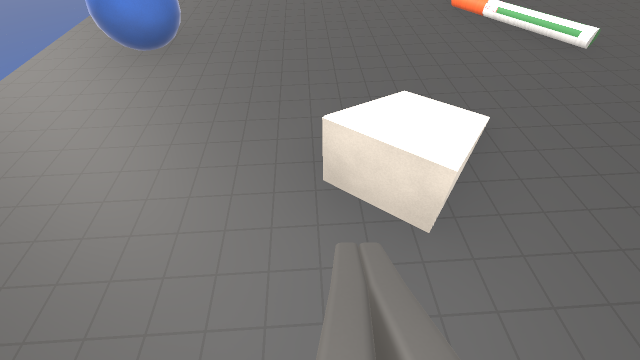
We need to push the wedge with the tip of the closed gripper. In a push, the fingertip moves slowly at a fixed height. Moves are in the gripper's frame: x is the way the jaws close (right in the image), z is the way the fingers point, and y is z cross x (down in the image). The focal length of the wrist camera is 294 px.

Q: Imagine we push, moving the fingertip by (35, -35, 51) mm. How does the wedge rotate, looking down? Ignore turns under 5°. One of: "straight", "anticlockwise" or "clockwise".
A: anticlockwise
